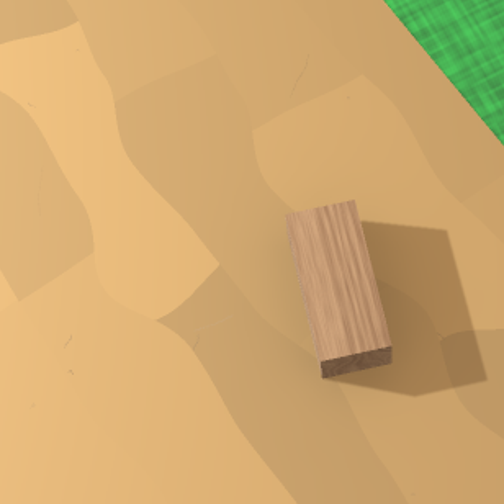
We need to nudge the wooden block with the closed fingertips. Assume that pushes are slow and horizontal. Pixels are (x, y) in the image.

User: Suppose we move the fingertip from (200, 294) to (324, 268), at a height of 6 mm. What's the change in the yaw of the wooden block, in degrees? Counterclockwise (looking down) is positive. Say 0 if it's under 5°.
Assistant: -38
